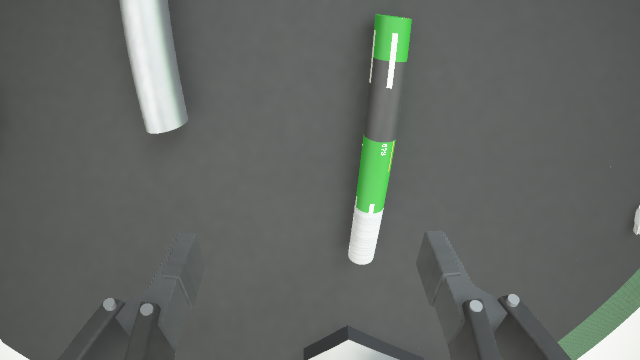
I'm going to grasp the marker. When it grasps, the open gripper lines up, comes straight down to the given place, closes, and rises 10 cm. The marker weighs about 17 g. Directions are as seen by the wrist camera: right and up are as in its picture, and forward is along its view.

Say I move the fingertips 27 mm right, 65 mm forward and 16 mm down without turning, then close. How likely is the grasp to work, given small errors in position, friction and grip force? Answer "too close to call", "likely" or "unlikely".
too close to call

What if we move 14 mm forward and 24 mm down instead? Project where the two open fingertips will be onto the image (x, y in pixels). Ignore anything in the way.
[215, 293] and [407, 291]

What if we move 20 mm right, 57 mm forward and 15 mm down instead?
[271, 256] and [422, 252]
